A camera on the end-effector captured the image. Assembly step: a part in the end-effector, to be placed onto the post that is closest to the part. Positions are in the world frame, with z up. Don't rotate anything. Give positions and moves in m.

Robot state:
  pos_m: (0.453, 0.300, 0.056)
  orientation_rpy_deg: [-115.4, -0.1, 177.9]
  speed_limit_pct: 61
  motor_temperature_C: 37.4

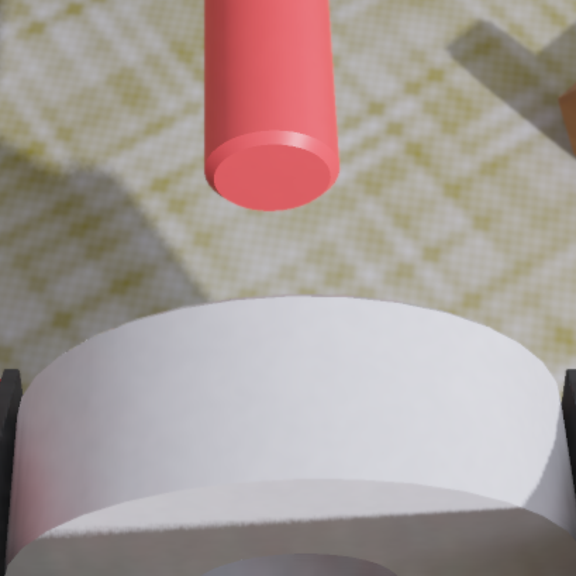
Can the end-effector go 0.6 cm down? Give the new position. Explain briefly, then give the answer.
Now at (0.453, 0.300, 0.056)
Move by (0.000, 0.000, -0.006)
x: 0.453 + 0.000 = 0.453
y: 0.300 + 0.000 = 0.300
z: 0.056 - 0.006 = 0.050
Answer: (0.453, 0.300, 0.050)
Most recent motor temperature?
37.4 C
